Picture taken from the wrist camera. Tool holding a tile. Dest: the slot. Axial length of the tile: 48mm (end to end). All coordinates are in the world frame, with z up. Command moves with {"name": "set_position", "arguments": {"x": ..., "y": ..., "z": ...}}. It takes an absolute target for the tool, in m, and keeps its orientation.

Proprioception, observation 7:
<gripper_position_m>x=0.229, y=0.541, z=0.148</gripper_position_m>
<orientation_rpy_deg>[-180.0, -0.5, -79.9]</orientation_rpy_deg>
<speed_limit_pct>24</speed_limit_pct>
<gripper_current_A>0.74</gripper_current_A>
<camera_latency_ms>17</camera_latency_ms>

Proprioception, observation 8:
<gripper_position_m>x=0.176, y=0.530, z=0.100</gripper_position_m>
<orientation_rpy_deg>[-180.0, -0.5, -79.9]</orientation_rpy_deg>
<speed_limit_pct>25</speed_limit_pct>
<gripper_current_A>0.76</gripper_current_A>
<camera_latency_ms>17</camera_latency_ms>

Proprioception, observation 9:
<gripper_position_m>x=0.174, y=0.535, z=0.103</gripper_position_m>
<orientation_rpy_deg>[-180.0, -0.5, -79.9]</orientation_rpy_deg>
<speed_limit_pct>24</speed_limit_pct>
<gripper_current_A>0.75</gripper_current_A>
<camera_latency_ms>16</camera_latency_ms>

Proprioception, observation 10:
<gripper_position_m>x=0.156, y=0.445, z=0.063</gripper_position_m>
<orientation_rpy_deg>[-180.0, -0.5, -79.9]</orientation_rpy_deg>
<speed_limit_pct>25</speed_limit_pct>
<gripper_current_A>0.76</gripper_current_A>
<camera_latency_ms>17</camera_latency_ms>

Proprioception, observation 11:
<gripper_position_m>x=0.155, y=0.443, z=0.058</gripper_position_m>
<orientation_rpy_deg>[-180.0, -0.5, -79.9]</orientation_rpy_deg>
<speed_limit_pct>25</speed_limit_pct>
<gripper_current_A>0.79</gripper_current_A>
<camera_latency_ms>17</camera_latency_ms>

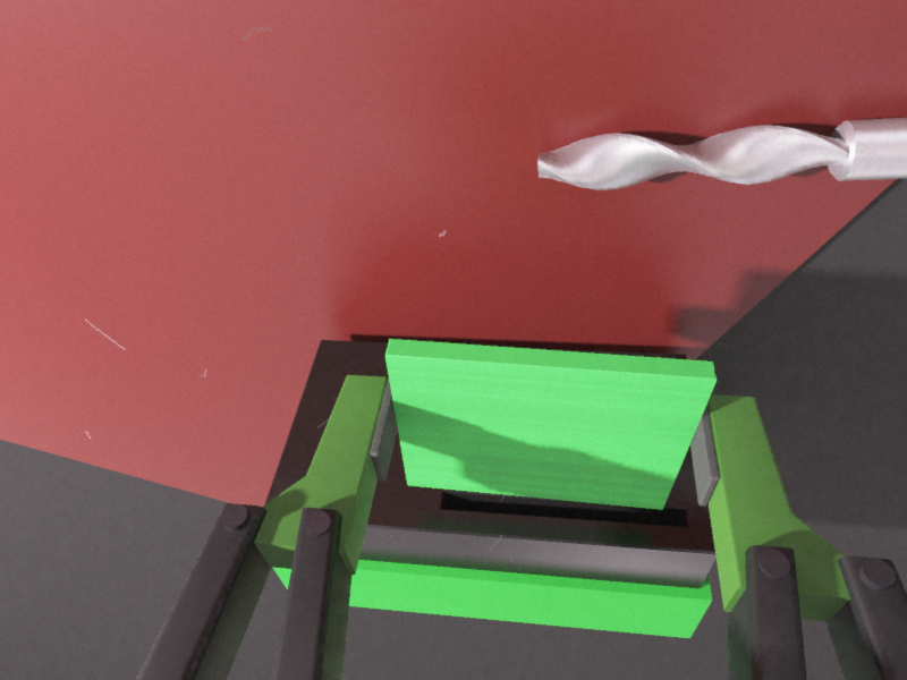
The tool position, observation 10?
x=0.156, y=0.445, z=0.063
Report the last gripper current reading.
0.79 A
